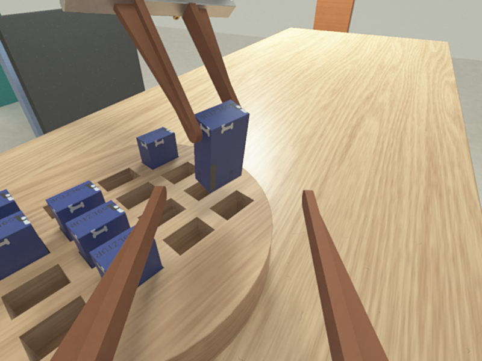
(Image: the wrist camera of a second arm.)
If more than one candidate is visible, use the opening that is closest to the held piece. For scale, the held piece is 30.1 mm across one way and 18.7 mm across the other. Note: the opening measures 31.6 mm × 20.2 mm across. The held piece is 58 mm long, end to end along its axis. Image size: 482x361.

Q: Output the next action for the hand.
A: Tilt the held piece's rear end 4° left and 11° away from the camera, pivoting on its leading end. Twist it 6° counterclockwise, as seen from its rear end. Shift the held piece 9.8 mm right and 4.4 mm toward the camera. Then push it straight in.
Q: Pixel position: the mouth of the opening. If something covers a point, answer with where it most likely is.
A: (232, 204)
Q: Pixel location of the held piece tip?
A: (218, 177)
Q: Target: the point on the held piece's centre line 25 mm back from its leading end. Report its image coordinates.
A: (219, 153)
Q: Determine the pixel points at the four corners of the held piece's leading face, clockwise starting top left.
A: (195, 178), (226, 162), (241, 175), (210, 194)
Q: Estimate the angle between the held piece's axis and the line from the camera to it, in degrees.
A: 42
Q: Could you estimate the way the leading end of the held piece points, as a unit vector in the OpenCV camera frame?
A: [-0.09, 0.67, 0.74]
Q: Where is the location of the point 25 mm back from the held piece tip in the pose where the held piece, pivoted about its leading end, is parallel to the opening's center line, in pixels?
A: (217, 148)
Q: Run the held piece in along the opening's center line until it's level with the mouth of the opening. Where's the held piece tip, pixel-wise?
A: (219, 201)
